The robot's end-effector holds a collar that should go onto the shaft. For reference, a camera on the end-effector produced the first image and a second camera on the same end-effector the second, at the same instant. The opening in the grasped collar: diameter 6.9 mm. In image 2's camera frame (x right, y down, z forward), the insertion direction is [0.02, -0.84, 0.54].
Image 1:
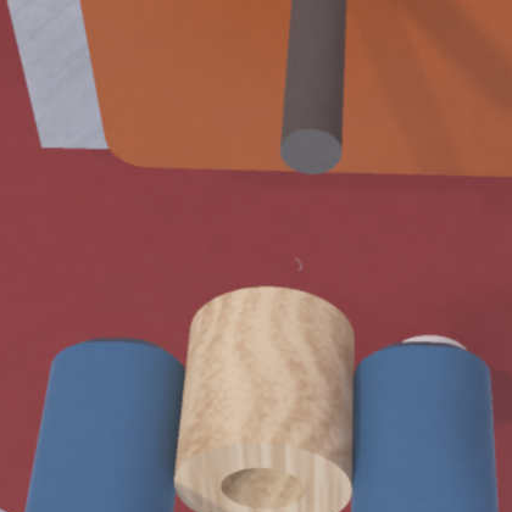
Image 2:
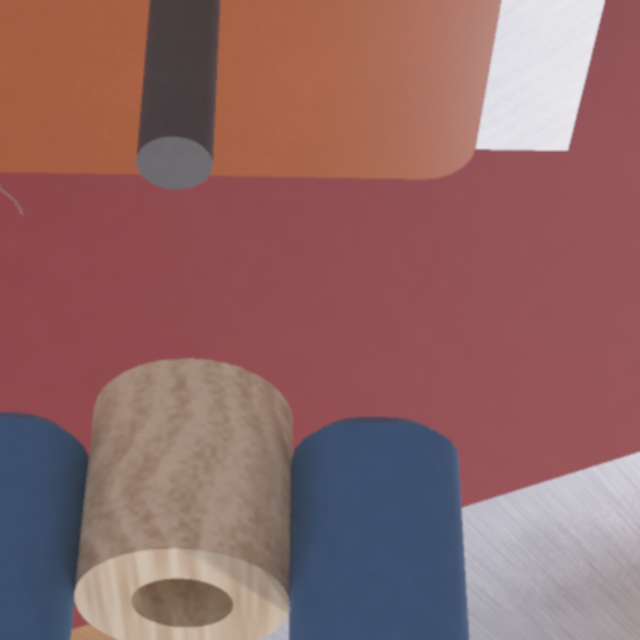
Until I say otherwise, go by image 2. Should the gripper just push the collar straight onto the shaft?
No. Swing the collar's rear end 2° farther from the camera, pivoting on its leading end. Shift the collar 2.5 mm left and 0.6 mm closer to the camera. Then guide it straight on.
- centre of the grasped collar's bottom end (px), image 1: [272, 334]
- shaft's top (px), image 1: [310, 152]
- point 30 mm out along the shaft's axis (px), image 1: [297, 397]
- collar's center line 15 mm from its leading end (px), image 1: [263, 483]
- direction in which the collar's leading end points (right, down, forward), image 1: [0.03, -0.82, 0.57]
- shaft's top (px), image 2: [174, 163]
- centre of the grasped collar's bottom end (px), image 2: [193, 416]
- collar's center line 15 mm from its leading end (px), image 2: [182, 597]
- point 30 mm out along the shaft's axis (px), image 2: [153, 481]
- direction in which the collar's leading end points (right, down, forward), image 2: [0.03, -0.82, 0.57]
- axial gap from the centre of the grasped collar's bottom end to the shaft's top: 23.9 mm
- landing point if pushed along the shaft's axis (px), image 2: [205, 170]
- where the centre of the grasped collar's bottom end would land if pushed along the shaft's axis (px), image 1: [285, 145]

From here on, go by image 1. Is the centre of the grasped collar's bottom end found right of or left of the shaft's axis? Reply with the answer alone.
left
